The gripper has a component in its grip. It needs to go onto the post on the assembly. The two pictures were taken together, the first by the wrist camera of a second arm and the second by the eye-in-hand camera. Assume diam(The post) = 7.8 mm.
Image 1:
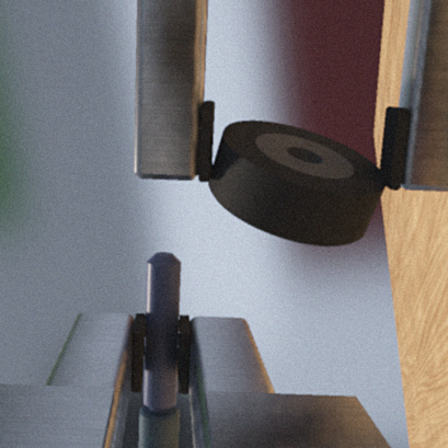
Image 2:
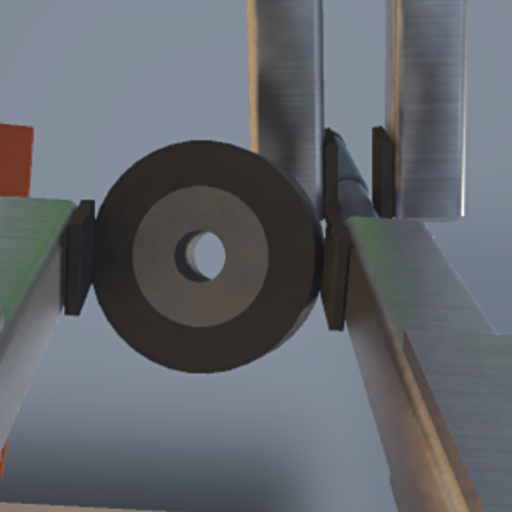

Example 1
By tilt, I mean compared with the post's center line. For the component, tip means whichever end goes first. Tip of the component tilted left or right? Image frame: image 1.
Left
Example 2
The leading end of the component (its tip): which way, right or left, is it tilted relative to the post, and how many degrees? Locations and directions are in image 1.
Left, 14°
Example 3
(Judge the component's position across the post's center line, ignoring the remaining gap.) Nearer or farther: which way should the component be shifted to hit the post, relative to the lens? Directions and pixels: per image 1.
Farther
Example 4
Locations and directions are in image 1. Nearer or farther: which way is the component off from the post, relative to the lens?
Nearer
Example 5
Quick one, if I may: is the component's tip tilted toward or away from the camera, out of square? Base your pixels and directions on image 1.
Away
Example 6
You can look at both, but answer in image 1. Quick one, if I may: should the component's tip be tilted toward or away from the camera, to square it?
Toward
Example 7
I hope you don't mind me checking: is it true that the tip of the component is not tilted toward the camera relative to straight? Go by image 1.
Yes
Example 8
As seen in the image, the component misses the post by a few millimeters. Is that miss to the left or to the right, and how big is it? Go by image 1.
To the right, 26.3 mm
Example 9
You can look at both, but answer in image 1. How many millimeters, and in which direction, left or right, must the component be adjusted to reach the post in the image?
26.3 mm, left
